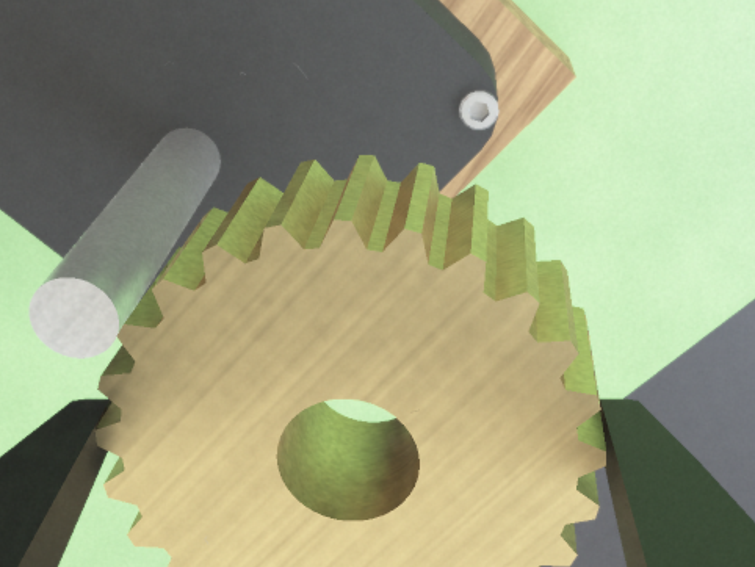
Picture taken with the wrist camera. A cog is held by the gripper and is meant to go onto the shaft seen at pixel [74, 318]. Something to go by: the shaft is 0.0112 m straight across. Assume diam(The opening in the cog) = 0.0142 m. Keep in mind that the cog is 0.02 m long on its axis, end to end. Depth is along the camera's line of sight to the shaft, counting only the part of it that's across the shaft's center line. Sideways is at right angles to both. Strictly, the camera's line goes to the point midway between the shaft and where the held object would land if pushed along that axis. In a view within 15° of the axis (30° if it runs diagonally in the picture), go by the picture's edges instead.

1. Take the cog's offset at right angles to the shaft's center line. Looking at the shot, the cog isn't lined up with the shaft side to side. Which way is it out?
Right
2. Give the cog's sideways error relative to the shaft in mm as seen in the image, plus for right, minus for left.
+34 mm
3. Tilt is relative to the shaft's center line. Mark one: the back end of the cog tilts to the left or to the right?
left
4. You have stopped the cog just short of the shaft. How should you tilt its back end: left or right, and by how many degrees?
Right, 2°
